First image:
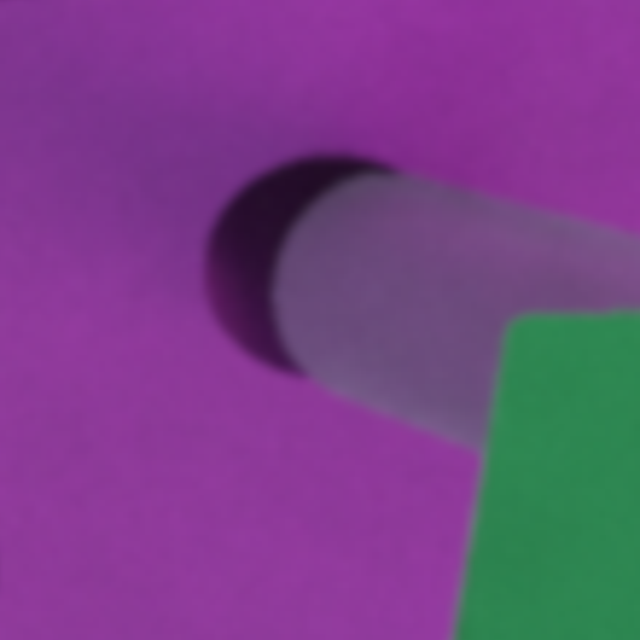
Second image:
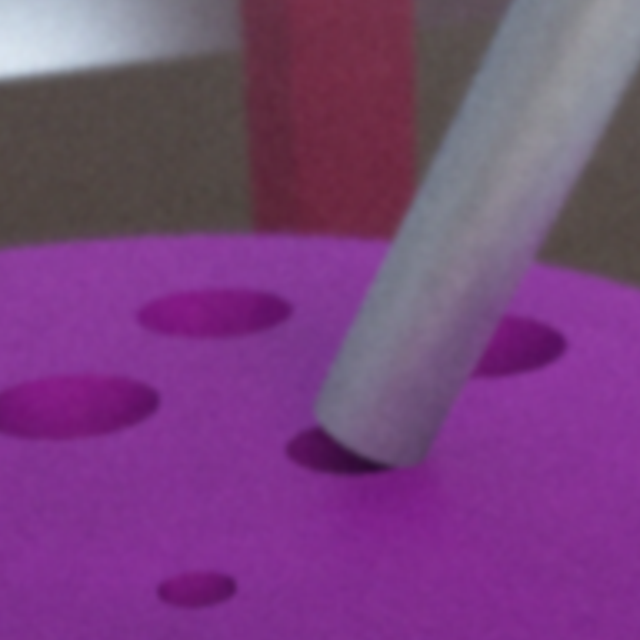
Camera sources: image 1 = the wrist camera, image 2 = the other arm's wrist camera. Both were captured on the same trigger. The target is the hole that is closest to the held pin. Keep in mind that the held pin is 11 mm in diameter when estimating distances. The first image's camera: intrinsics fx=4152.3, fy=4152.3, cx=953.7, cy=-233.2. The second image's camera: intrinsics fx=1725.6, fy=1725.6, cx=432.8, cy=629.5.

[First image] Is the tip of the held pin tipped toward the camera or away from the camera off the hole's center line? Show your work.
Tip at (383, 287)
10 mm back along its center line: (460, 313)
If it were straight, that would be at (390, 388)
The difference has a component of 58.5 px toward the camera
At about 19.38 px/mm, that's 58.5 / 19.38 = 3.0 mm
Its rear end leans asin(3.0 / 10) = 17° that way, so its tip points away from the camera
So: Away
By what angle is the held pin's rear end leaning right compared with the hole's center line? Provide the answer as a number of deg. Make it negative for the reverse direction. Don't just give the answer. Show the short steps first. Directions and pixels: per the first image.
Tip at (383, 287)
10 mm back along its center line: (460, 313)
If it were straight, that would be at (390, 388)
The difference has a component of 74.1 px right
At about 22.0 px/mm, that's 74.1 / 22.0 = 3.4 mm
Its rear end leans asin(3.4 / 10) = 20° that way, so its tip points left
So: 20
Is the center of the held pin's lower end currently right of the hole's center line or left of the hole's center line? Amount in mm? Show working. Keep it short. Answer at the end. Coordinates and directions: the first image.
Tip at (383, 287), hole at (330, 267)
Gap along the axis ≈ 2.6 mm
Pushed straight in, it lands at (382, 262)
Its miss has a component of 52.3 px right
Scale that way ≈ 20.82 px/mm
Offset = 52.3 / 20.82 = 2.5 mm
So: 2.5 mm right
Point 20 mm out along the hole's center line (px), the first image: (338, 475)
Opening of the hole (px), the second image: (353, 447)
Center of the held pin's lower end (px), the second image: (370, 428)
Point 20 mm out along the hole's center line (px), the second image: (346, 228)
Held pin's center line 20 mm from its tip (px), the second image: (472, 233)
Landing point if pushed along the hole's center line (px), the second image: (370, 455)
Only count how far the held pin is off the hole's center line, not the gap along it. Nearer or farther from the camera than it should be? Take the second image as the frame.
nearer
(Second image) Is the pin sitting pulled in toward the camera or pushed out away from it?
Pulled in toward the camera, 2.0 mm.
